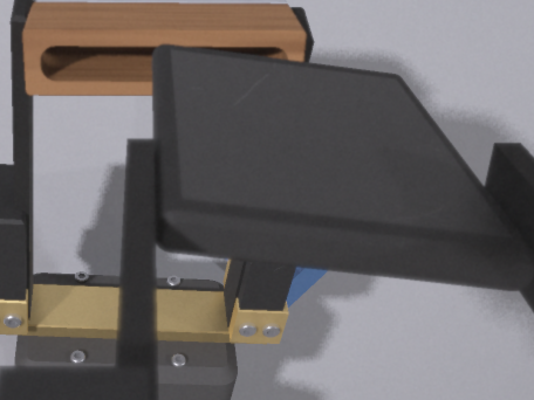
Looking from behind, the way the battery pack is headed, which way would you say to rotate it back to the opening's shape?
Counterclockwise.

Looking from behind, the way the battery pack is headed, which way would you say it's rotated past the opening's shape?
Clockwise.

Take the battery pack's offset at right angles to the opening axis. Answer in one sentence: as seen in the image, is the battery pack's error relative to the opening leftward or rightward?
Its error is rightward.

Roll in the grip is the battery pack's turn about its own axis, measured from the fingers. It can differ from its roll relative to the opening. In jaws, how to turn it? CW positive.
-7°

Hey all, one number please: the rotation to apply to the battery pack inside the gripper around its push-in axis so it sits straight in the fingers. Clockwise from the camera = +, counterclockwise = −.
-7°

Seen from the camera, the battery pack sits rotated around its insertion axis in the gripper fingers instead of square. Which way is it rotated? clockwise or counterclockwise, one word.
clockwise
